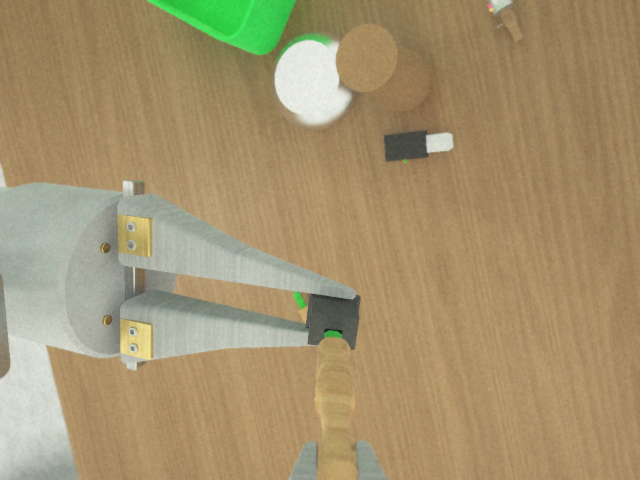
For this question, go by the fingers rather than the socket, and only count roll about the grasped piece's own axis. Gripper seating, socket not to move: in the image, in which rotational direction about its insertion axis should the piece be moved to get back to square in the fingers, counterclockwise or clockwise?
Counterclockwise
